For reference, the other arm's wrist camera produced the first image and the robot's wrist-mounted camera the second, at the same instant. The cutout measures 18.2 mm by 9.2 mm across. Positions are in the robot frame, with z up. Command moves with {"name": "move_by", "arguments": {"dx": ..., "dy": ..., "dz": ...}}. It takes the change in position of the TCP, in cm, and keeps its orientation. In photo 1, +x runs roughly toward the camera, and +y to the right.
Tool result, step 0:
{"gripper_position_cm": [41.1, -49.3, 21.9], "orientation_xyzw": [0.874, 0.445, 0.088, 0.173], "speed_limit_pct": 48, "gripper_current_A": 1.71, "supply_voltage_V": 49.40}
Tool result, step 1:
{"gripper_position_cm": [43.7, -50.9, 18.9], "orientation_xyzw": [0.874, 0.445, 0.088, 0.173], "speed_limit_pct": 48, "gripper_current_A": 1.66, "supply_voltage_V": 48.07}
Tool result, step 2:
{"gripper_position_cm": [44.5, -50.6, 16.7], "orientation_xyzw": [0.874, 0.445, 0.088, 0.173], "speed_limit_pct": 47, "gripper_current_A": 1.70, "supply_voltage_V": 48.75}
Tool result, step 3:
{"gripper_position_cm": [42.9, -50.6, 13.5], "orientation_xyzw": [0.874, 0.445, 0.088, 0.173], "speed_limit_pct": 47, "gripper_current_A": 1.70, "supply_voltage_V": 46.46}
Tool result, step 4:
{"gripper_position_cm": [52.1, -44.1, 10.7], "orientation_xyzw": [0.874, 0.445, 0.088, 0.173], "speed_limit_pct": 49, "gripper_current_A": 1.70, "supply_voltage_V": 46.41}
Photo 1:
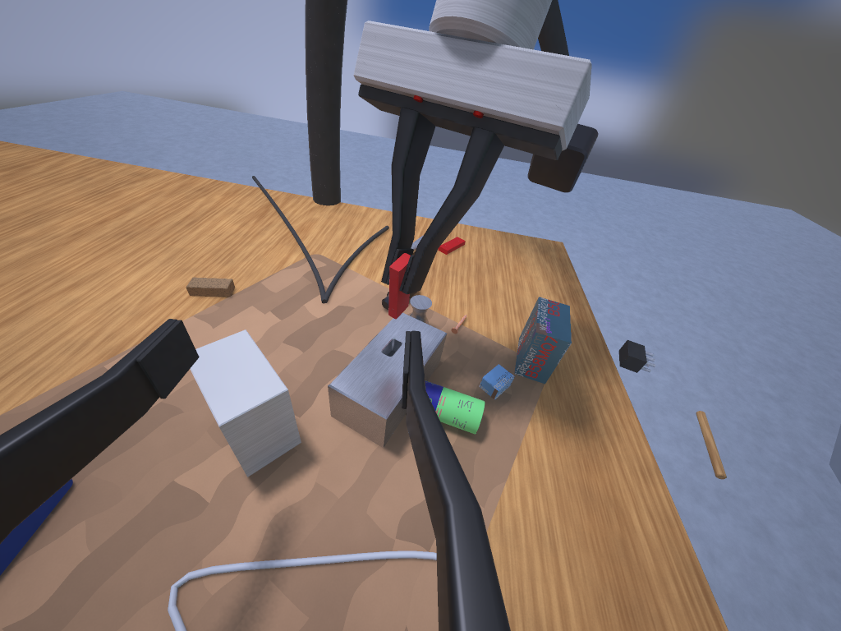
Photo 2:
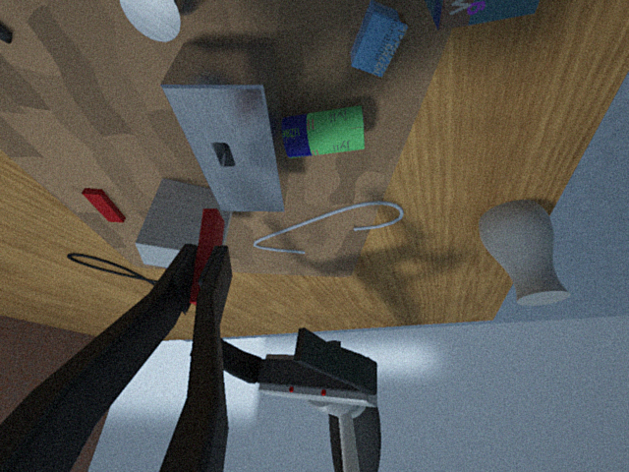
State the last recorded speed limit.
49%

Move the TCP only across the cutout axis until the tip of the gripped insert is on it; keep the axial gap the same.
{"name": "move_by", "arguments": {"dx": -0.3, "dy": -0.2, "dz": 0.0}}

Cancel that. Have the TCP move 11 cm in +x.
{"name": "move_by", "arguments": {"dx": 11.0, "dy": 0.0, "dz": 0.0}}
